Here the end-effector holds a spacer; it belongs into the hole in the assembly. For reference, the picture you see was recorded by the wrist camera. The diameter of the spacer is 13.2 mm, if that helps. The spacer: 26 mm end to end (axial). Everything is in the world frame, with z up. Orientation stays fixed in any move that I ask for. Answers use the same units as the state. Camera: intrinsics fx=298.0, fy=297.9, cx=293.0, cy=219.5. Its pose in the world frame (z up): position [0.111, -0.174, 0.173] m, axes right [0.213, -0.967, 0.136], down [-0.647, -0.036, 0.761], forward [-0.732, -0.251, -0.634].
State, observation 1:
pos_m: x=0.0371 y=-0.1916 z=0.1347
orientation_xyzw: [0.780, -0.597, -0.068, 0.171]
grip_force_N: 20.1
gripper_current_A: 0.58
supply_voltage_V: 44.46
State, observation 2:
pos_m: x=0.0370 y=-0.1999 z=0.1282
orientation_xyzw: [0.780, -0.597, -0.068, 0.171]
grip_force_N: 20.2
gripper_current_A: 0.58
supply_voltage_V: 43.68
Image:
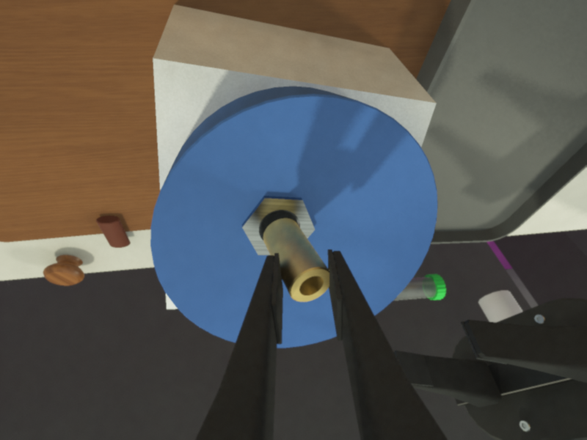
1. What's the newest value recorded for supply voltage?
43.68 V

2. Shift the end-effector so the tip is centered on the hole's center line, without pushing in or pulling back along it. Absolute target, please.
x=0.0377 y=-0.1997 z=0.1279
